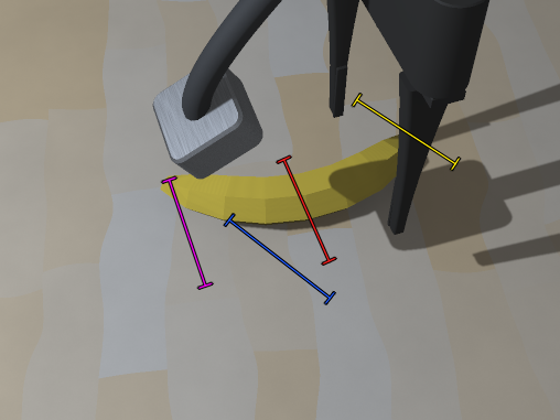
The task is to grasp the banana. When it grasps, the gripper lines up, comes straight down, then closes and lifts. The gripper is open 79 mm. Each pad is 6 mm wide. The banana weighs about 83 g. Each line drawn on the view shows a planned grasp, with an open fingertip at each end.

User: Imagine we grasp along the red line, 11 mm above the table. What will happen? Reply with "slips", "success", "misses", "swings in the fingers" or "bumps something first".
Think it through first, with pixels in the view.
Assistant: Open fingertips: (283, 159) and (329, 261)
Way in: clear.
The fingers overlap it by 17 mm from their tips.
Width at the pads: 33 mm
Once gripped, the pads press on it about 5° from head-on.
Weight: about 83 g
Center of mass: (298, 187), 9 mm horizontally from the middle of where it's gripped
The pads can hold that.
Answer: success
